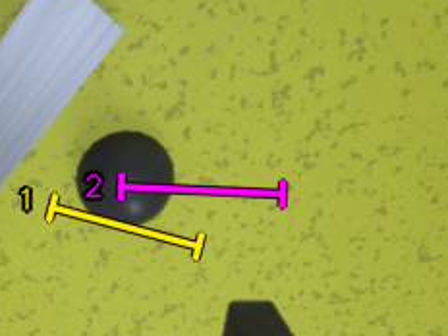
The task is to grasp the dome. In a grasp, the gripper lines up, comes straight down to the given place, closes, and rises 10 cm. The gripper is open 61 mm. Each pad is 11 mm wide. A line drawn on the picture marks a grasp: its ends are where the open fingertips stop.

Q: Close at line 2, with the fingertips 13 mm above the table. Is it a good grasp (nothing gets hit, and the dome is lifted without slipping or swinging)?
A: No
